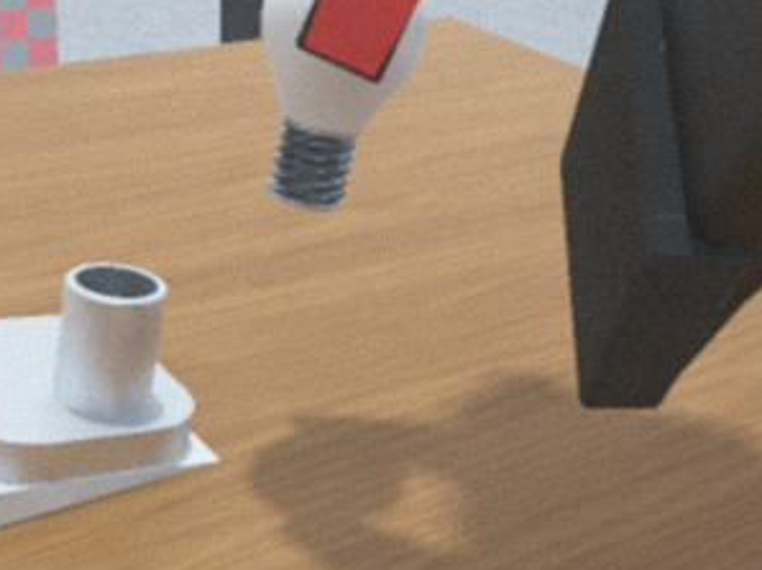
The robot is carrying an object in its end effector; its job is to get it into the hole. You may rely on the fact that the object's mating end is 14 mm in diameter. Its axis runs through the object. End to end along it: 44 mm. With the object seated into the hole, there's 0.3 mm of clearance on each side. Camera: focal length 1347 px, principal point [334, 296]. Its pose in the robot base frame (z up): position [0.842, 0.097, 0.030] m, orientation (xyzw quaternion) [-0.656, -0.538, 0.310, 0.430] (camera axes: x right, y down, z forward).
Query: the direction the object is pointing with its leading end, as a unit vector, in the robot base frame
[0.07, -0.19, -0.98]
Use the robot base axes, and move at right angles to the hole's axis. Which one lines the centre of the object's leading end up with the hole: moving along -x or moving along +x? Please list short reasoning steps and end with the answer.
Move right ≈ -29.4 mm, along [0.21, 0.97, -0.13]
Move to the far side ≈ -4.6 mm, along [-0.98, 0.20, -0.08]
x: -29.4 × 0.21 + -4.6 × -0.98 = -1.7 mm
So: -x
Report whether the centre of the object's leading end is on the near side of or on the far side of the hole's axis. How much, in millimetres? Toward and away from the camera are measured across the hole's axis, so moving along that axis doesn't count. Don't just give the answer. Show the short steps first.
Leading end at [303, 198], hole at [116, 281]
Gap along the axis ≈ 19.0 mm
Pushed straight in, it lands at [284, 299]
Its miss has a component of 9.6 px to the far side
Scale that way ≈ 2.09 px/mm
Offset = 9.6 / 2.09 = 4.6 mm
So: far side, 4.6 mm
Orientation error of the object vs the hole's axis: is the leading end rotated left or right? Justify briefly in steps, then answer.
Leading end at [303, 198]
20 mm back along its center line: [329, 86]
If it were straight, that would be at [324, 86]
The difference has a component of 5.6 px right
At about 5.94 px/mm, that's 5.6 / 5.94 = 0.9 mm
Its rear end leans asin(0.9 / 20) = 3° that way, so its leading end points left
So: left
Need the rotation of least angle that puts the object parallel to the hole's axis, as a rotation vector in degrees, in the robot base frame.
[3, 1, 0]
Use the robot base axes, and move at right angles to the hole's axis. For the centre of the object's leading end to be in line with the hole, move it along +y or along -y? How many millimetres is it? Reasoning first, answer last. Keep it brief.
Move right ≈ -29.4 mm, along [0.21, 0.97, -0.13]
Move to the far side ≈ -4.6 mm, along [-0.98, 0.20, -0.08]
y: -29.4 × 0.97 + -4.6 × 0.2 = -29.4 mm
So: -y, 29.4 mm
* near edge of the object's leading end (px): [304, 209]
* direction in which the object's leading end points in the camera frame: [-0.23, 0.92, 0.33]
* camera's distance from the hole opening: 23.6 cm
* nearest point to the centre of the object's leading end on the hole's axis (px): [131, 177]
